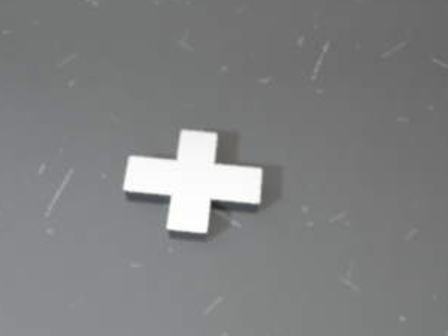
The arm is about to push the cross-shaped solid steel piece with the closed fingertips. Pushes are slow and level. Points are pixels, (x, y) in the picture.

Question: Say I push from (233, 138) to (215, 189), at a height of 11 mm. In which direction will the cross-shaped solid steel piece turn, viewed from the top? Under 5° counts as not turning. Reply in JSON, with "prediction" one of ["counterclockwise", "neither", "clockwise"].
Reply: {"prediction": "clockwise"}
